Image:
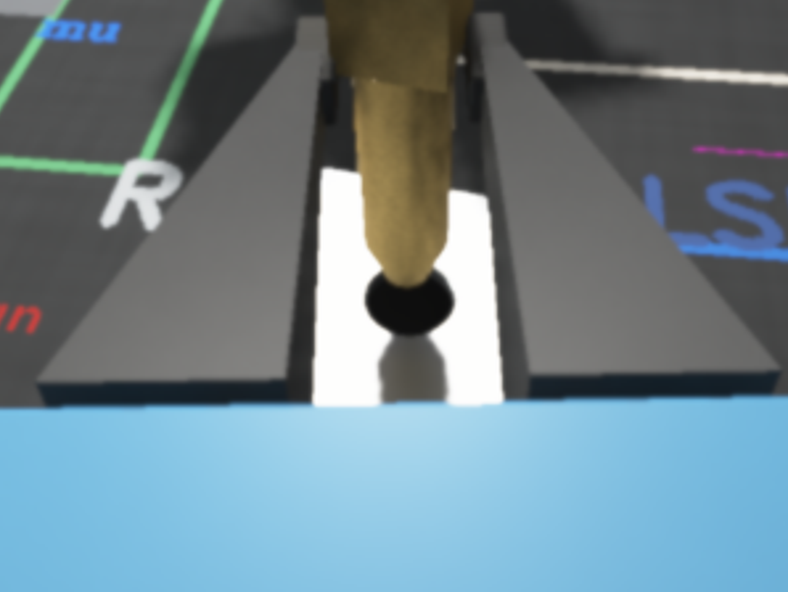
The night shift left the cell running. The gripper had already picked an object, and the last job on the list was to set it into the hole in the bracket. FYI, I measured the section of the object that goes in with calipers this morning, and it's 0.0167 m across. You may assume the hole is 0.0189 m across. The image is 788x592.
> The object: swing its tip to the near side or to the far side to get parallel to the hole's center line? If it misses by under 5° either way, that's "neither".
neither

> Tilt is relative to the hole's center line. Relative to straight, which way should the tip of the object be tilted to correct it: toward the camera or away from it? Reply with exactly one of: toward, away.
toward

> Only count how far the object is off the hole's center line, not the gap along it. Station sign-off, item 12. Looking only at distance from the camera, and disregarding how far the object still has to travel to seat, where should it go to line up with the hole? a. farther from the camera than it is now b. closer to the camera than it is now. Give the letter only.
a

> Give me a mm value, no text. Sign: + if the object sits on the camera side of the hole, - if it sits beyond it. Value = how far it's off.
2.1

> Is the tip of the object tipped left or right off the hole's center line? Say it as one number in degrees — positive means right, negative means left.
0
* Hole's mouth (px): [410, 297]
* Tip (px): [406, 267]
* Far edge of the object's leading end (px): [406, 250]
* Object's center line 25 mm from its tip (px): [405, 181]
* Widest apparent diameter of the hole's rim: 91 px
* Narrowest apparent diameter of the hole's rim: 72 px
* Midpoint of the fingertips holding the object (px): [401, 37]
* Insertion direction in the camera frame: [0.03, 0.77, 0.64]
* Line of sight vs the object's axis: 38°
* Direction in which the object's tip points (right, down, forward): [0.02, 0.75, 0.67]
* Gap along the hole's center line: 0.0118 m
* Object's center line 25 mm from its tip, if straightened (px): [404, 178]
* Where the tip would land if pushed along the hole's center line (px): [407, 305]
